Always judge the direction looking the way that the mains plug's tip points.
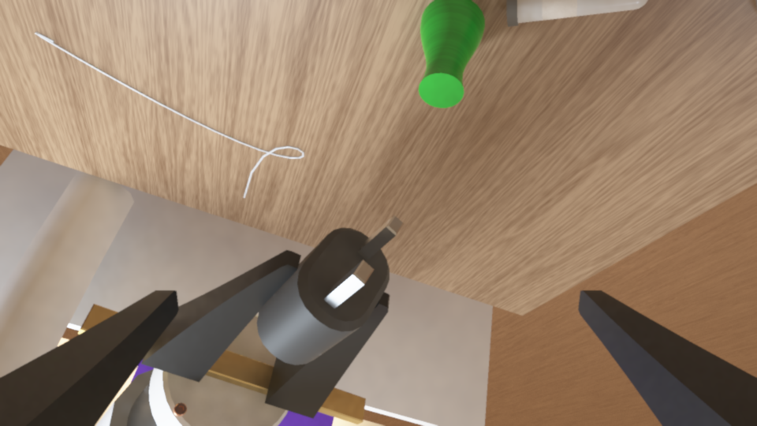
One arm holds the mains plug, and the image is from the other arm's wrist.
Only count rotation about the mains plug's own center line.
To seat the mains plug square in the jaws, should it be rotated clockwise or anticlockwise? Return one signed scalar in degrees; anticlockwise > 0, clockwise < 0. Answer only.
-21

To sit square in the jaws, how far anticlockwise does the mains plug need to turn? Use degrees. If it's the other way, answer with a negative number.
-21
